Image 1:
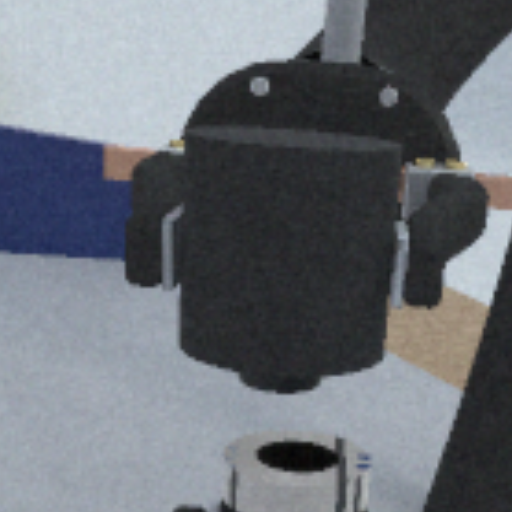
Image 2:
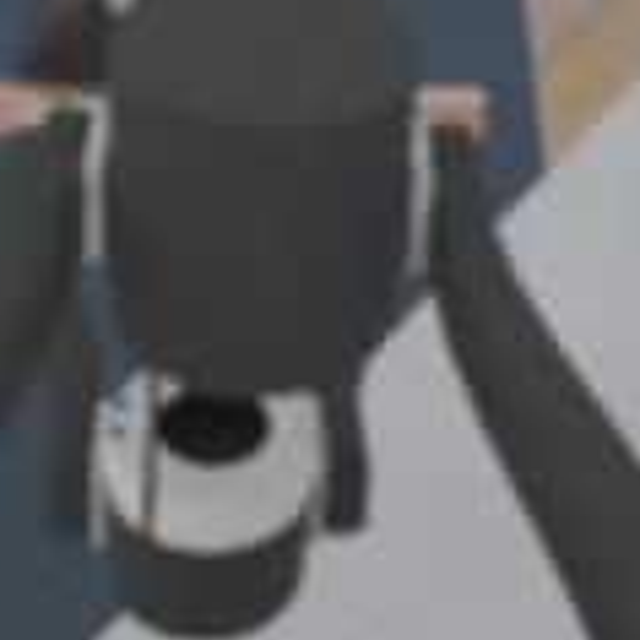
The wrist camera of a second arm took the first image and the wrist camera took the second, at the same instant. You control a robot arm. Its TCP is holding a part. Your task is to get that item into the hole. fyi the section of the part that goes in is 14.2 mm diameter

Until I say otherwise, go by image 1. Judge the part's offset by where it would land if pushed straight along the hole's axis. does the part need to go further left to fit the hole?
no
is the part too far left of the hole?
yes
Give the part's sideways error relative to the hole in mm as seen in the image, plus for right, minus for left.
-3.8 mm
